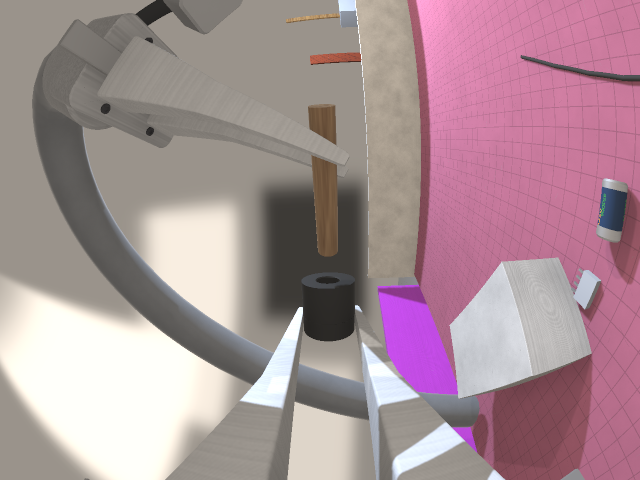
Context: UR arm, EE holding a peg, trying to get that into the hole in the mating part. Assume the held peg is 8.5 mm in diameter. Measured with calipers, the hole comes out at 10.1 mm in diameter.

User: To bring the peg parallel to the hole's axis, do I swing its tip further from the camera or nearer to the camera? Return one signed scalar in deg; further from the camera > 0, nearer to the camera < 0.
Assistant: -29.7
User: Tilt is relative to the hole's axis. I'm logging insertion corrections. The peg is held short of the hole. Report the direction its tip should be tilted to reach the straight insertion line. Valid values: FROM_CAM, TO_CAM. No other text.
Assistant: TO_CAM
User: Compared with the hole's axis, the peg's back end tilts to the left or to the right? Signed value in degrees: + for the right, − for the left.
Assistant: -0.5
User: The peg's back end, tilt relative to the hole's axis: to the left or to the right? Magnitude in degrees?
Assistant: 0.5° left
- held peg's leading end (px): x=328, y=249
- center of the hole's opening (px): x=328, y=279
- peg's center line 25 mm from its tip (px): x=325, y=197
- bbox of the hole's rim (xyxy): [316, 276, 339, 283]
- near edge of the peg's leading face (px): x=328, y=256
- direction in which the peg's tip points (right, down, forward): [0.05, 0.79, 0.62]
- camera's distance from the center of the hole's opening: 10.9 cm
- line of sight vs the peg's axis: 49.6°
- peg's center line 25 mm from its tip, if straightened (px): x=326, y=190
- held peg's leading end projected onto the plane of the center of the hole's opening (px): x=328, y=279
